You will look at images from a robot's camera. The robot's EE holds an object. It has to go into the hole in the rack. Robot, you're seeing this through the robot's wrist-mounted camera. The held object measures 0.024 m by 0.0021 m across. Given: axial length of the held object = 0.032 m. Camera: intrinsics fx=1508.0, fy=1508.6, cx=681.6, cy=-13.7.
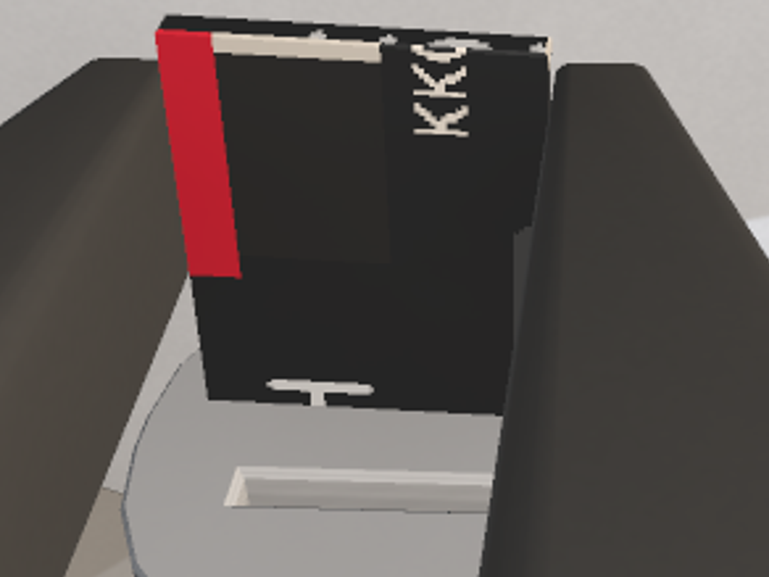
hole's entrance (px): (395, 490)
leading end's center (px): (377, 399)
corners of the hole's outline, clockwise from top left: (243, 472), (555, 482), (552, 509), (233, 499)
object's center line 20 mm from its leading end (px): (364, 185)
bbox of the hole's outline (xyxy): [233, 472, 555, 509]
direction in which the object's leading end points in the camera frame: [-0.06, 0.85, 0.52]
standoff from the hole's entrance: 12 mm
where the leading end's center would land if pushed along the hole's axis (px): (390, 506)
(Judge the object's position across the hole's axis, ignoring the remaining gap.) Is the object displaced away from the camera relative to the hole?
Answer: No
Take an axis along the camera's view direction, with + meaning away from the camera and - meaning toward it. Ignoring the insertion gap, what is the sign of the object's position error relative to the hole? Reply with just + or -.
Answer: -
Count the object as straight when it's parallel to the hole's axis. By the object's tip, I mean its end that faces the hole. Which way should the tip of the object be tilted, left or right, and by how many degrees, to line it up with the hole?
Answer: Right, 2 degrees
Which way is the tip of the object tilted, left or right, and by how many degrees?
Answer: Left, 2 degrees
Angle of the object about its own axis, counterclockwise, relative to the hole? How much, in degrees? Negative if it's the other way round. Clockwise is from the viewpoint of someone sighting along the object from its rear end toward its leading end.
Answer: 0
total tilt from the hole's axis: 2°
